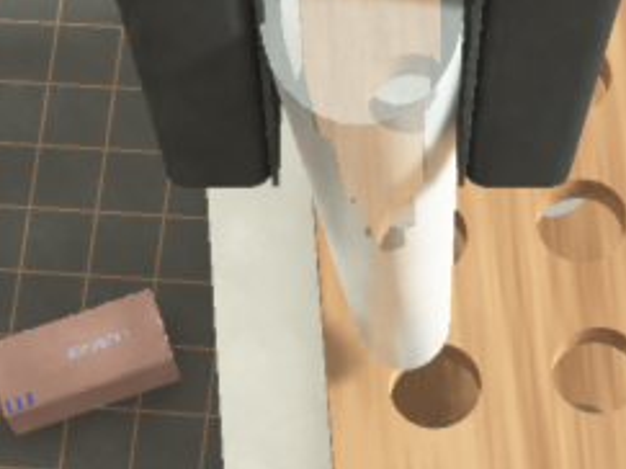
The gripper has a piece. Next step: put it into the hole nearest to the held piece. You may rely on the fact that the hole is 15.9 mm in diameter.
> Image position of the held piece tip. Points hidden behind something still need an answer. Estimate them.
(402, 322)
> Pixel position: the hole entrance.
(435, 385)
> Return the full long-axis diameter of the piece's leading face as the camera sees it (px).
88
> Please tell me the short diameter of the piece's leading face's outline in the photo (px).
82
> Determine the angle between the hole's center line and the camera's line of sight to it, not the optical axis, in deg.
28
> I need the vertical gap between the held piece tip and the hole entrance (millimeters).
8.4
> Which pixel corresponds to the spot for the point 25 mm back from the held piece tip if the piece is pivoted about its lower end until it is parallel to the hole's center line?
(399, 226)
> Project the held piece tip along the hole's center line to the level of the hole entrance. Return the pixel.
(403, 349)
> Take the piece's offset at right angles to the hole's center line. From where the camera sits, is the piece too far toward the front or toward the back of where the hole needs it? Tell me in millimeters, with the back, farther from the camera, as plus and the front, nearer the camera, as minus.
+6.8 mm
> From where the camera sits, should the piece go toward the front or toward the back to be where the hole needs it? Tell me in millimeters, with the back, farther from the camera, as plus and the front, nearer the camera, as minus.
-6.8 mm
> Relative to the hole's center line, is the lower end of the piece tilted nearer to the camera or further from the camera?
further
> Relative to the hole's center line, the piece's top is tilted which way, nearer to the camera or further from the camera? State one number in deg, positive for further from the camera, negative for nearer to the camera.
-20
